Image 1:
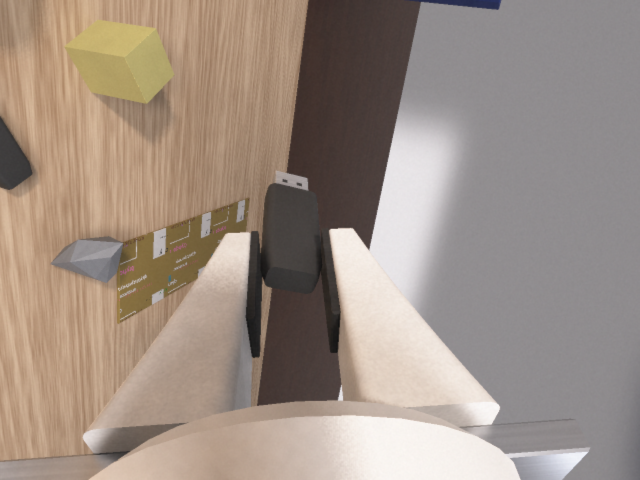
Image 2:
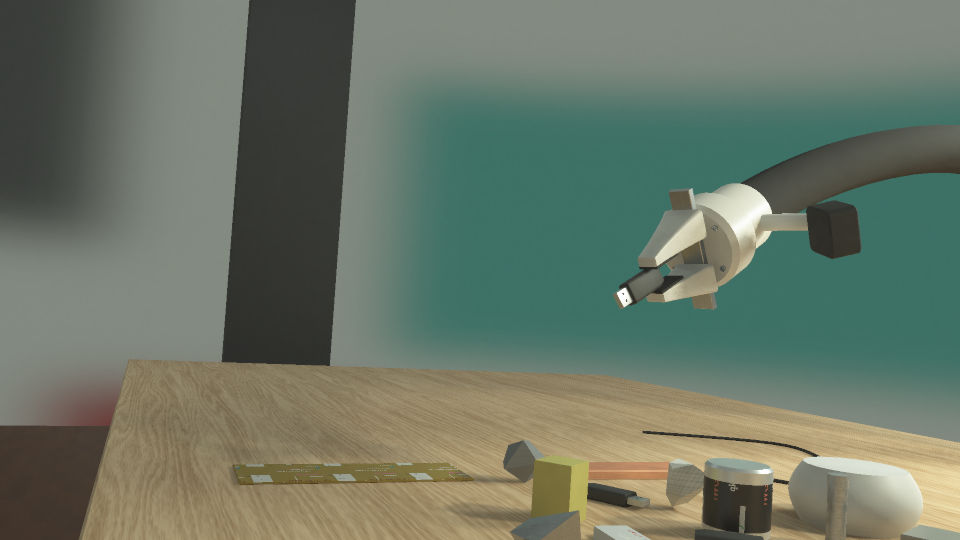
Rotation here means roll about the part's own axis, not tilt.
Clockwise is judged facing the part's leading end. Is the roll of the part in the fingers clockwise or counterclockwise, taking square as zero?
Counterclockwise
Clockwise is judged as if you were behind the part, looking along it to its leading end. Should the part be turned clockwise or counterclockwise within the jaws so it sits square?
Counterclockwise
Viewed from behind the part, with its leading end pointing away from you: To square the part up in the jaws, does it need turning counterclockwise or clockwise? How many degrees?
Counterclockwise, 18°
